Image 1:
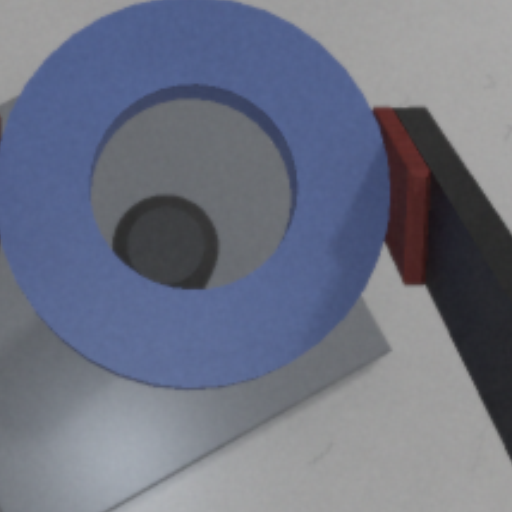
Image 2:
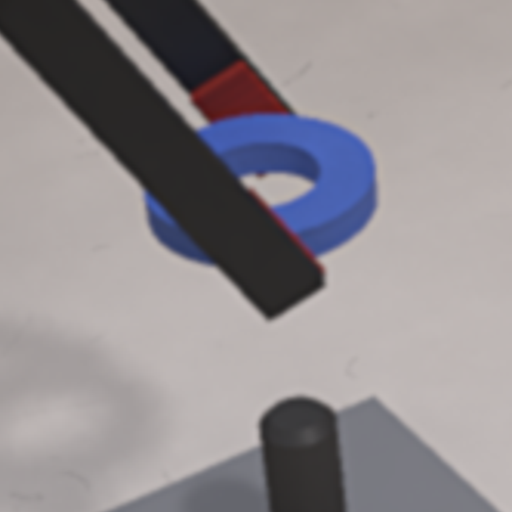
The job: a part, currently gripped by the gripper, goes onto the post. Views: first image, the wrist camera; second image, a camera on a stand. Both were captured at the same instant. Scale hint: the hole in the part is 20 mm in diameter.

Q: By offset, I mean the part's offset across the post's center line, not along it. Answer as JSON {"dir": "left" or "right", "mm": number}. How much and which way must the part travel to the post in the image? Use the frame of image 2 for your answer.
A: {"dir": "right", "mm": 1.4}
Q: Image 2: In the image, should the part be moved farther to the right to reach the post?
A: Yes
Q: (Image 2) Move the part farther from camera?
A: Yes
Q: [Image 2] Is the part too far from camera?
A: No
